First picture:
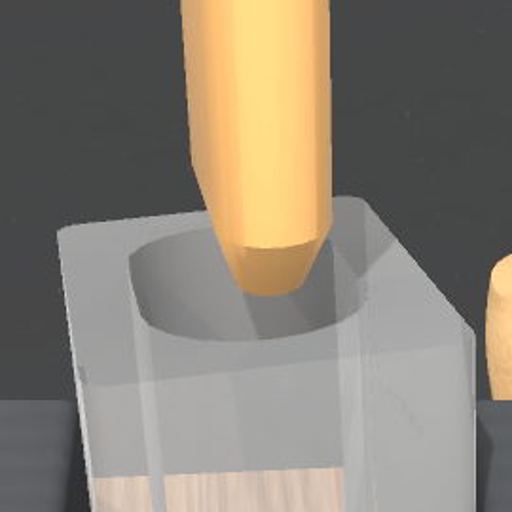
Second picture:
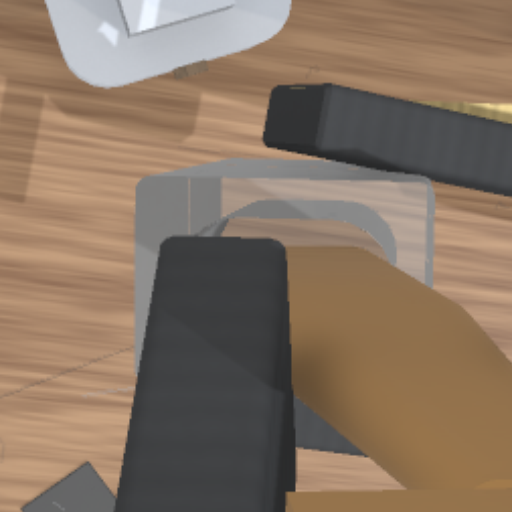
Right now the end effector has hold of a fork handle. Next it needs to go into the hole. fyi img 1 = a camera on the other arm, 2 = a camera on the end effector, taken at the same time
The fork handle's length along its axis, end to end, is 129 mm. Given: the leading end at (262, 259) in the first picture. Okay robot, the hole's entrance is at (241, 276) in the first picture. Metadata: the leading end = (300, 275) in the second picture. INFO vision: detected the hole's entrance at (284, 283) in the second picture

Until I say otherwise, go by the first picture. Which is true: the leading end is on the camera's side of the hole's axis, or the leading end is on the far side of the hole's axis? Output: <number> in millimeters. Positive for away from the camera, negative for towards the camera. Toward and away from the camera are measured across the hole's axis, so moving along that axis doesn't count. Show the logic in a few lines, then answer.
Leading end at (262, 259), hole at (241, 276)
Gap along the axis ≈ 1.4 mm
Pushed straight in, it lands at (263, 283)
Its miss has a component of 8.7 px towards the camera
Scale that way ≈ 6.06 px/mm
Offset = 8.7 / 6.06 = 1.4 mm
Answer: -1.4
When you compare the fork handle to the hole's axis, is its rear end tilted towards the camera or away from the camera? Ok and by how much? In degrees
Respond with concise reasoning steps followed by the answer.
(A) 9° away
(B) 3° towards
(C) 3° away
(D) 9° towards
If it were straight, the fork handle would be seen about 72° from end-on
It's seen about 63° from end-on
Its rear end leans 72 - 63 = 9° towards the camera, so its leading end points away from the camera
Answer: D
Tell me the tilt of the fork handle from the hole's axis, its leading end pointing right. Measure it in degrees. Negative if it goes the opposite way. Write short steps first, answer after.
Leading end at (262, 259)
10 mm back along its center line: (254, 73)
If it were straight, that would be at (248, 65)
The difference has a component of 4.4 px right
At about 20.45 px/mm, that's 4.4 / 20.45 = 0.2 mm
Its rear end leans asin(0.2 / 10) = 1° that way, so its leading end points left
Answer: -1
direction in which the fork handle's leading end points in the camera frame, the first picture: [0.03, 0.83, 0.56]
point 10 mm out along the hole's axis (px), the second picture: (275, 295)
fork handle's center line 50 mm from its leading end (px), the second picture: (382, 354)
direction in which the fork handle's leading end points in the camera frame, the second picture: [-0.19, -0.11, 0.98]
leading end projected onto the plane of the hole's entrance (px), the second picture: (301, 273)
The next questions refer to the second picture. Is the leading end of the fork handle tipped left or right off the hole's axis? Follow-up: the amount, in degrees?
left, 9°
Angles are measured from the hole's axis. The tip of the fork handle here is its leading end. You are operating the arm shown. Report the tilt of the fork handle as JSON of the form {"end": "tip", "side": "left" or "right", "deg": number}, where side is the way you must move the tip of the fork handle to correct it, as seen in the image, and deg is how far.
{"end": "tip", "side": "right", "deg": 9}
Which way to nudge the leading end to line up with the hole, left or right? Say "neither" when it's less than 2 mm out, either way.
neither
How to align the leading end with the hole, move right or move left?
left
